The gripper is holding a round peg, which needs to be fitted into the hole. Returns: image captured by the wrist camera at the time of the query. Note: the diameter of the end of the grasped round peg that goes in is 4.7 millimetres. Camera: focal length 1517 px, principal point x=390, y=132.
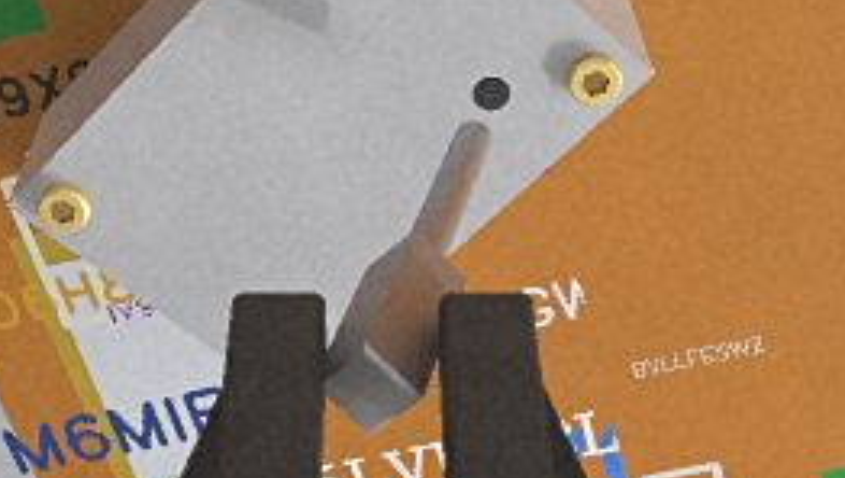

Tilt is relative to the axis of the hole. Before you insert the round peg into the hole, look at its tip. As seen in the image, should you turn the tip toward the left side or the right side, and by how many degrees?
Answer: The left side, 14.3 degrees
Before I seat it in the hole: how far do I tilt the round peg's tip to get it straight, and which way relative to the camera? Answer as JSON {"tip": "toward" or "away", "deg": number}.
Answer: {"tip": "toward", "deg": 2.8}
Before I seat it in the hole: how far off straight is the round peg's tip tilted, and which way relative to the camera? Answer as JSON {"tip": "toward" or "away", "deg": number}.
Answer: {"tip": "away", "deg": 2.8}
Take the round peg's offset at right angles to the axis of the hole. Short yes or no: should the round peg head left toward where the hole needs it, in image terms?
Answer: No
